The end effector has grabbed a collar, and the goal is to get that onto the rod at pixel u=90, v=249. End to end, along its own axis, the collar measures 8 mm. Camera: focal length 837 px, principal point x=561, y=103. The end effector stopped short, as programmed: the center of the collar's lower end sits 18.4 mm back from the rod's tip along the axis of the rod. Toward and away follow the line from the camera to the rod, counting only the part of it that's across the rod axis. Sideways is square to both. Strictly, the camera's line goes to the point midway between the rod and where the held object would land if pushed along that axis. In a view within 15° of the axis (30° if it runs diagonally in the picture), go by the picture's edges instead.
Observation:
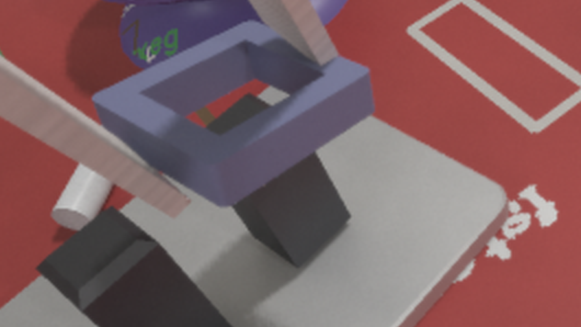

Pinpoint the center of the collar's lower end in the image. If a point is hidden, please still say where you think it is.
x=244, y=124
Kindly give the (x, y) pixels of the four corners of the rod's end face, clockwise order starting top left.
x=44, y=258, x=102, y=211, x=137, y=239, x=78, y=290
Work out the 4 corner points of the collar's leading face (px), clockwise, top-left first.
x=103, y=139, x=259, y=57, x=379, y=110, x=225, y=211
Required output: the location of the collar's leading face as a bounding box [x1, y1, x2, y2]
[103, 57, 379, 211]
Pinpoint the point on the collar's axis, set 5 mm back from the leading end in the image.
x=237, y=98
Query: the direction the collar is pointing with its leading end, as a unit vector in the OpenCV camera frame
[0.00, 0.83, 0.56]
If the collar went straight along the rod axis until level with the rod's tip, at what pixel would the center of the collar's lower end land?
x=288, y=194
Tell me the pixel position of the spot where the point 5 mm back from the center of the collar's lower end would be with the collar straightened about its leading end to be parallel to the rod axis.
x=231, y=103
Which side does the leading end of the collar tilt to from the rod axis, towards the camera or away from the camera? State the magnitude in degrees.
towards, 4.0 deg
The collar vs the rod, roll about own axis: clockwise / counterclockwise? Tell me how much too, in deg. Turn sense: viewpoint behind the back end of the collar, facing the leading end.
counterclockwise, 3.1 deg
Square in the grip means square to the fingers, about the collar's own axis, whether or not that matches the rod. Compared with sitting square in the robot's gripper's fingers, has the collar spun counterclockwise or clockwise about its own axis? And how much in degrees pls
counterclockwise, 8.9 deg
